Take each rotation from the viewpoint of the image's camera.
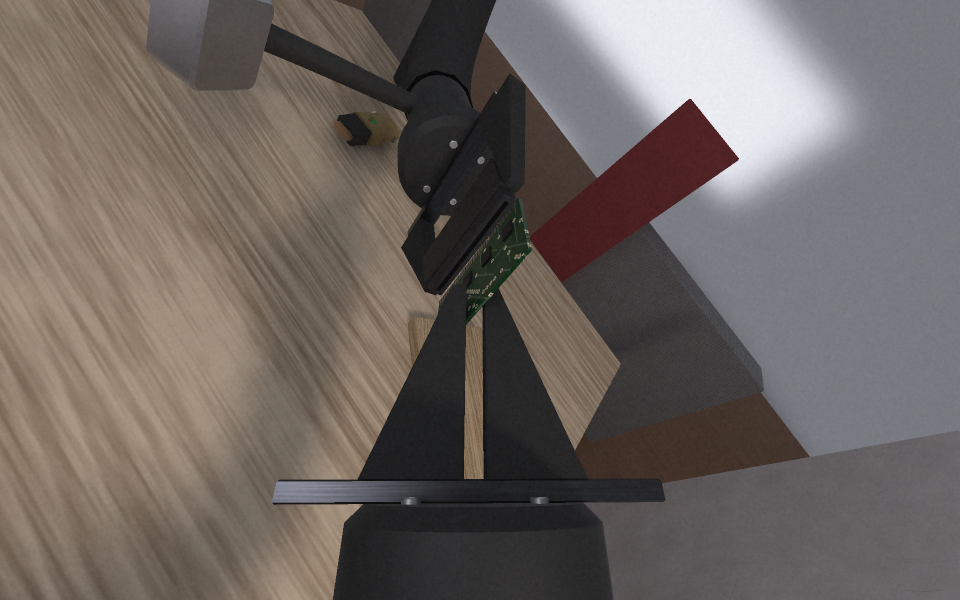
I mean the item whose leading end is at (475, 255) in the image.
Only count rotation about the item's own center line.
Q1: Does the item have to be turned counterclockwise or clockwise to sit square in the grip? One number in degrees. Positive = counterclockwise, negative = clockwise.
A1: 29.2
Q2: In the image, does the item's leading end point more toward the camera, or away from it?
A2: away
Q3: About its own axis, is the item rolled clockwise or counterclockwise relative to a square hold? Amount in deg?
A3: 29.2 degrees clockwise
